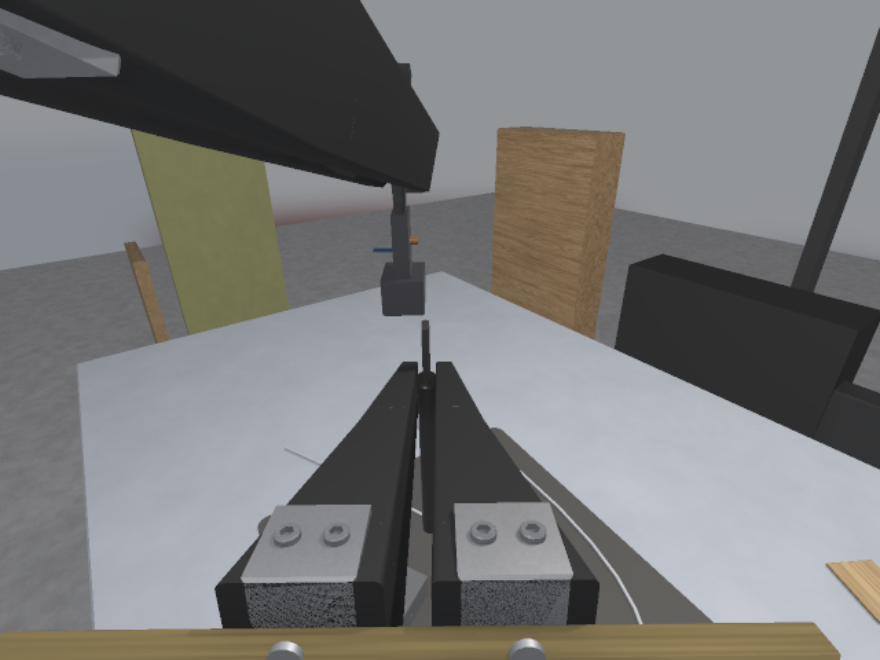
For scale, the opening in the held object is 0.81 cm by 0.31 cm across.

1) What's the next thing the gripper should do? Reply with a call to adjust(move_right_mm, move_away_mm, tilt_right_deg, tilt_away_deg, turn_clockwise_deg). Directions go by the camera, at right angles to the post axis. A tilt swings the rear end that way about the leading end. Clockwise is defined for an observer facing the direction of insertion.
adjust(6.6, -1.0, 0, 0, 0)
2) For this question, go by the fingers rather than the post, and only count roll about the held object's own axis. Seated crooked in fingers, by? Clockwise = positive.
-27°
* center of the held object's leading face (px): [405, 304]
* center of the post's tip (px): [425, 324]
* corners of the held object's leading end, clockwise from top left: [387, 293], [425, 293], [424, 316], [382, 316]
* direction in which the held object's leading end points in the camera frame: [0.01, 0.88, 0.47]
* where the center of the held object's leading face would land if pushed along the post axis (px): [406, 324]
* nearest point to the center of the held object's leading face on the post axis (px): [424, 304]
